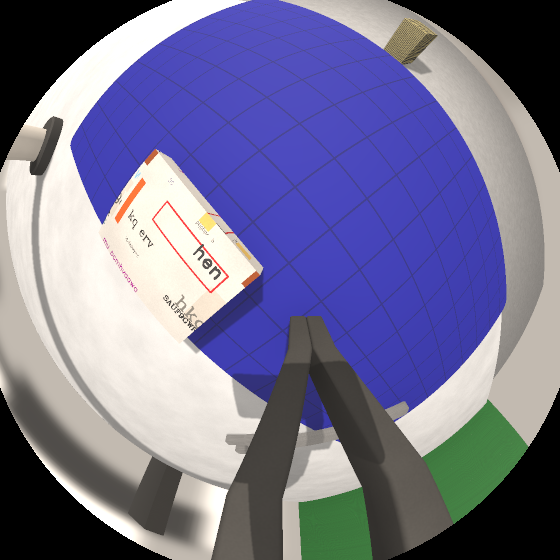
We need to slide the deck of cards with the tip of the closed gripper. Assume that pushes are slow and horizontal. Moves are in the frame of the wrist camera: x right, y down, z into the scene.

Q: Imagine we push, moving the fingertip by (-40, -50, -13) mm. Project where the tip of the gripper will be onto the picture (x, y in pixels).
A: (230, 241)

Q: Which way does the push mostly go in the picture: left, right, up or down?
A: up

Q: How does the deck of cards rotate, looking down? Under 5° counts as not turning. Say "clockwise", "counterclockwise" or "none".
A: counterclockwise
